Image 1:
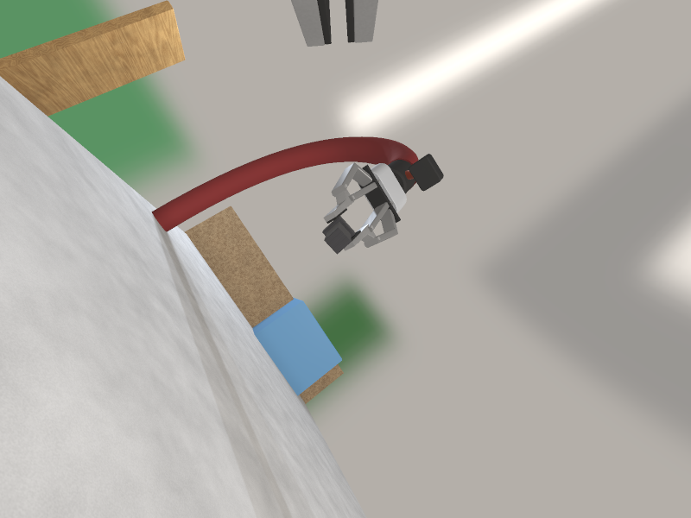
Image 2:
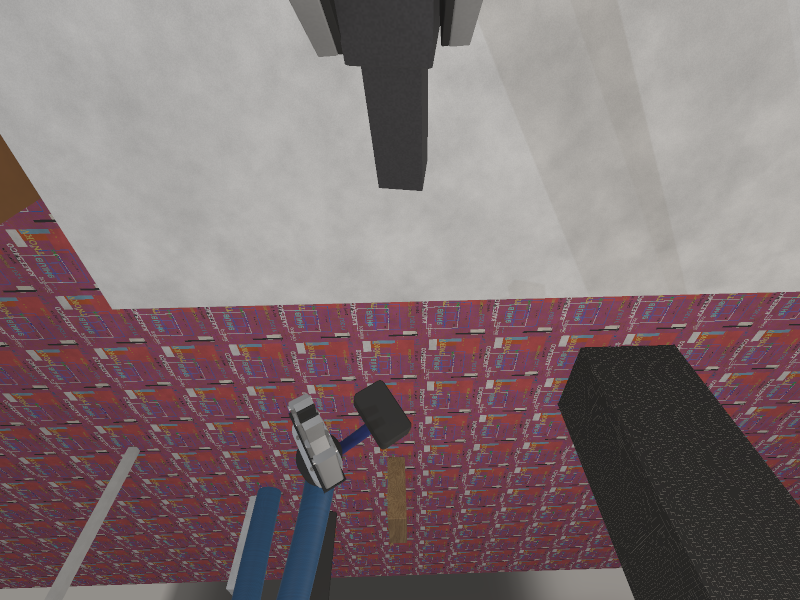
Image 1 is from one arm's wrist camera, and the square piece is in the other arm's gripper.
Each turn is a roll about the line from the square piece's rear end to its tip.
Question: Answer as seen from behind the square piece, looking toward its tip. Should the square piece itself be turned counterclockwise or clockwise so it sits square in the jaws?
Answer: counterclockwise
